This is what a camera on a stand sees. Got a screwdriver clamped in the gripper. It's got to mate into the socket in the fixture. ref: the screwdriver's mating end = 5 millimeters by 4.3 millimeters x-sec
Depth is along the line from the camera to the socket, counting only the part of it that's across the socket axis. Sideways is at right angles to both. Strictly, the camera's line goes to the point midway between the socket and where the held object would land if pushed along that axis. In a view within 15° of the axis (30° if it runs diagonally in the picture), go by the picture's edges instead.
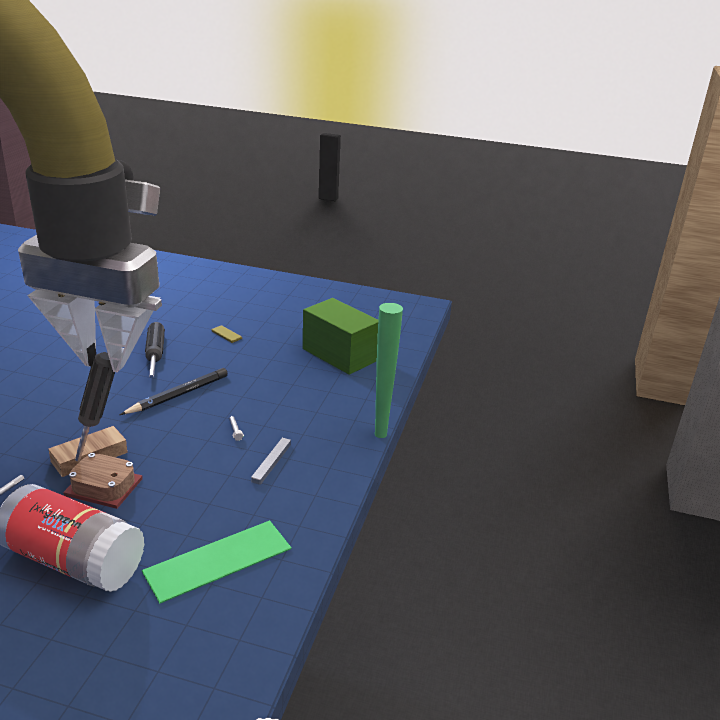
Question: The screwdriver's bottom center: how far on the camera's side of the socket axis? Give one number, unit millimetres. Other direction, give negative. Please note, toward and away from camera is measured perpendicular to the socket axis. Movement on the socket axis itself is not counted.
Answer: -26.9

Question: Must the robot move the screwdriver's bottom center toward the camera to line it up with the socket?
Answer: Yes

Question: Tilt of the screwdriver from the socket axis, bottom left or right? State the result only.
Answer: Left

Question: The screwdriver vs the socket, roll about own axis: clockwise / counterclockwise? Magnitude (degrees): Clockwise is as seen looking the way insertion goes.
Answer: Hard to tell from this view: somewhere between 20° clockwise and 43° counterclockwise. I'd look again from closer, or from another side.
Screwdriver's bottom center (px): (77, 459)
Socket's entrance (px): (114, 474)
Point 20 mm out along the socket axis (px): (111, 455)
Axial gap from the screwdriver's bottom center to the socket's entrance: 1.9 mm
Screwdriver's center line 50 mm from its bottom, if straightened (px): (69, 411)
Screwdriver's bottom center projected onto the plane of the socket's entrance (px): (77, 461)
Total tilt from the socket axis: 19°
